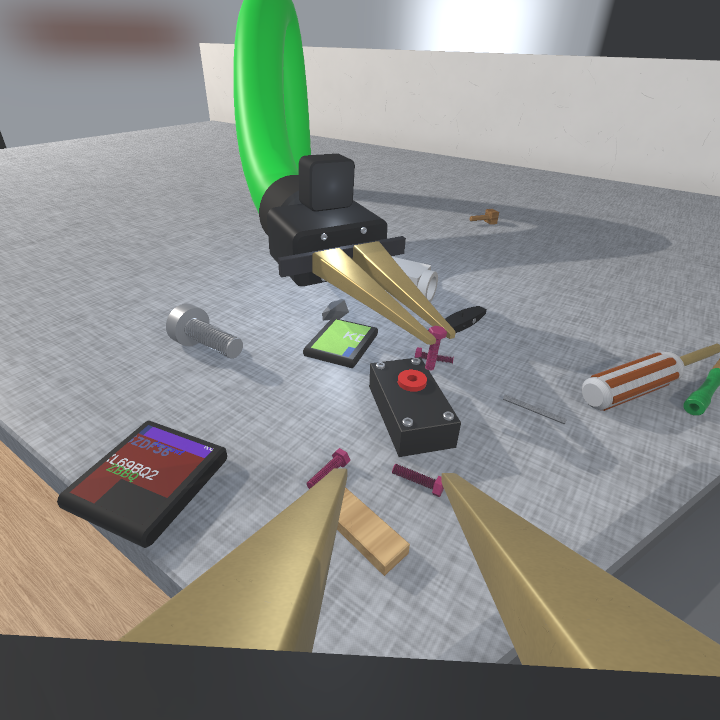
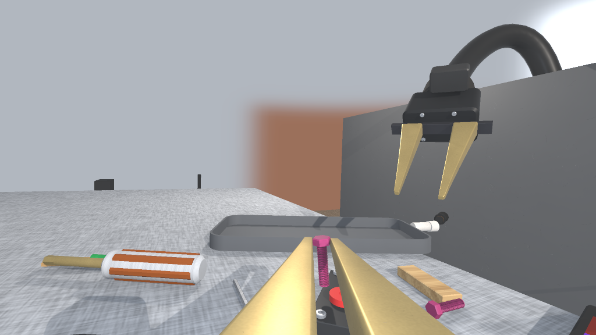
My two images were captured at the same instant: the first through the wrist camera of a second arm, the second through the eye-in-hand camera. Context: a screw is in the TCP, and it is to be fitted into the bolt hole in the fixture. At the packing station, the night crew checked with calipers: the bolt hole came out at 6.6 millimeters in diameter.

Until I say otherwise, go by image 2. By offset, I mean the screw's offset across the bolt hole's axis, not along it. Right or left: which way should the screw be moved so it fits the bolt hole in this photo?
right

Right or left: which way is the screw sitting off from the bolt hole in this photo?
left

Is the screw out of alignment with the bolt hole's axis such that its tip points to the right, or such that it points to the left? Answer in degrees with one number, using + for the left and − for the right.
-6

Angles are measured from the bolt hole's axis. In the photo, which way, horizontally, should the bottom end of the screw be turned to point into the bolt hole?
Left

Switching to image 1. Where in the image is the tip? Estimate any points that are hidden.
(429, 368)

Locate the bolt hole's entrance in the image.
(412, 378)

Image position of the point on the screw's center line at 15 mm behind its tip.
(434, 347)

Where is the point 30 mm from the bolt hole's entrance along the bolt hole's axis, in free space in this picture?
(417, 337)

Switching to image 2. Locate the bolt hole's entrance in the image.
(344, 293)

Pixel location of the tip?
(324, 284)

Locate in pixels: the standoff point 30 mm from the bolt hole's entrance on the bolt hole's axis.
(346, 241)

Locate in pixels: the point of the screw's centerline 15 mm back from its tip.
(322, 259)

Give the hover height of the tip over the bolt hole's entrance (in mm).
4.3

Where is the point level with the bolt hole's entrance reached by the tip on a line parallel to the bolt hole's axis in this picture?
(324, 292)

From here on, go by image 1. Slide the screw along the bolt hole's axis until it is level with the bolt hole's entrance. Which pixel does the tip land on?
(428, 373)

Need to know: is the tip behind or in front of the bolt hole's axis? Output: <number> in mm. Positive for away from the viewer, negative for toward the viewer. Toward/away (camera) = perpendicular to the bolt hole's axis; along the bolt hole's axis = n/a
+6.9
